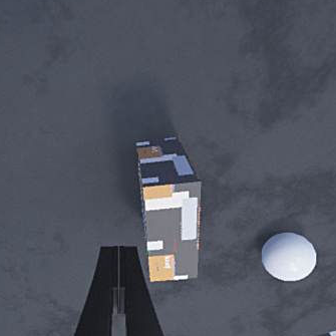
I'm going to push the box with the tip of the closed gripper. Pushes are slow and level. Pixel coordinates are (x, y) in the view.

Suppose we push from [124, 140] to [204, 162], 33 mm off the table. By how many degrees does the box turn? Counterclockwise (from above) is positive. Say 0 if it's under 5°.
-45
